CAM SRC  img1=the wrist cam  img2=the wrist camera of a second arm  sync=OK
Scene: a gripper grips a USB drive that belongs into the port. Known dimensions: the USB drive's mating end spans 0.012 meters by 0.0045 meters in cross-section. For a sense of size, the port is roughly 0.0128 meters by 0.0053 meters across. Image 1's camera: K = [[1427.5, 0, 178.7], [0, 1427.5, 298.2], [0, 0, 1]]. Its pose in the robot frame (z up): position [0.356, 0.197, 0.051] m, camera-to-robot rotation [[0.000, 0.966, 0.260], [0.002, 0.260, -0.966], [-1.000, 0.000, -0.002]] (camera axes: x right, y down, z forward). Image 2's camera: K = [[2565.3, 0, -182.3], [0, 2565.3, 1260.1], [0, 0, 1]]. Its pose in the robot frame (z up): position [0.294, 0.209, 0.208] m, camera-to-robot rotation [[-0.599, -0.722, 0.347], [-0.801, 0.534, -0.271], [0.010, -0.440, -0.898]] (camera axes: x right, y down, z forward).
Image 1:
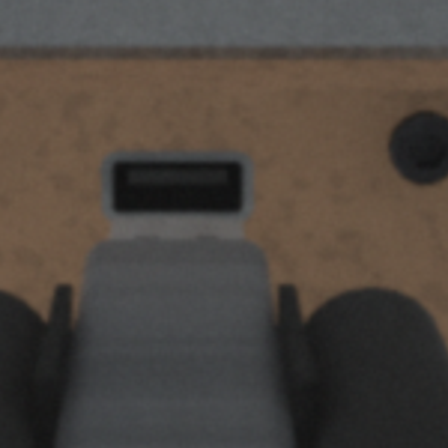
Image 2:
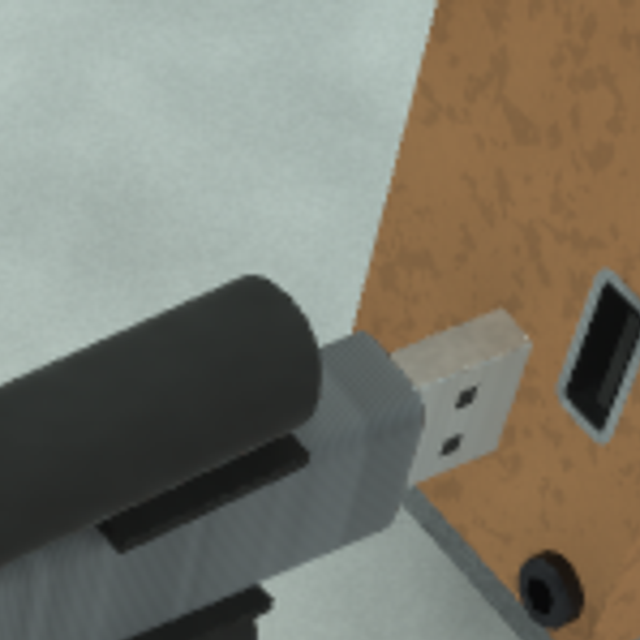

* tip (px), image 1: [177, 240]
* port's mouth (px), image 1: [177, 187]
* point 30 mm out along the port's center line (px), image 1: [177, 301]
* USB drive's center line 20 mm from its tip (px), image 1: [176, 333]
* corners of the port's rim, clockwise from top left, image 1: [111, 161], [243, 161], [242, 213], [112, 213]
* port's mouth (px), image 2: [603, 358]
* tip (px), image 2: [500, 379]
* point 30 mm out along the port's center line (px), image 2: [306, 496]
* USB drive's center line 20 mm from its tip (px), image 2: [295, 464]
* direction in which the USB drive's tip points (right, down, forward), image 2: [0.88, -0.42, 0.22]
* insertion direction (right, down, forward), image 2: [0.86, -0.45, 0.23]
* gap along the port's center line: 9 mm
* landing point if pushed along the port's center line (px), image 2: [586, 339]
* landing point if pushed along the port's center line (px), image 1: [177, 210]
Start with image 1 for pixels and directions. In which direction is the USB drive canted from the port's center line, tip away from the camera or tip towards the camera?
towards
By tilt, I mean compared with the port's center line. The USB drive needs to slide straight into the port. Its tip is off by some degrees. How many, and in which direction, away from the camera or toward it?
2.3 degrees, toward the camera.
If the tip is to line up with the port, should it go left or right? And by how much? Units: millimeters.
0 mm
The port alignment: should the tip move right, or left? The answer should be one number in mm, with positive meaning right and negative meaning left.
0
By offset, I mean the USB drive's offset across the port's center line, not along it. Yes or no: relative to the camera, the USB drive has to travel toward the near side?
Yes
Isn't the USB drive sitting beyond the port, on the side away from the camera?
Yes
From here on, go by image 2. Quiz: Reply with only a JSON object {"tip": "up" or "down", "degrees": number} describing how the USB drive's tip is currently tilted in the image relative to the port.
{"tip": "down", "degrees": 2.0}
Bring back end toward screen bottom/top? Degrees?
Toward screen bottom, 2.0°
